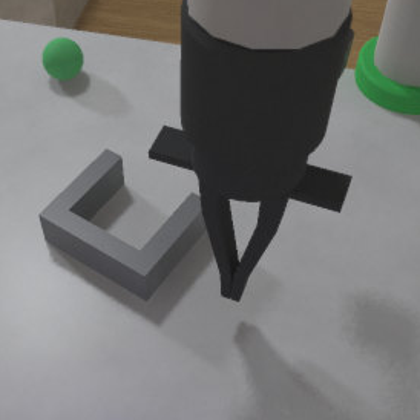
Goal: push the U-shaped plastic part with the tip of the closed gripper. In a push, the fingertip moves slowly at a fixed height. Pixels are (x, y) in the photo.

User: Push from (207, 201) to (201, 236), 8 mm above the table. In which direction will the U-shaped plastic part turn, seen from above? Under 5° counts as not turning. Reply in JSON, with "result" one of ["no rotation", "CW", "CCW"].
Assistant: {"result": "CW"}
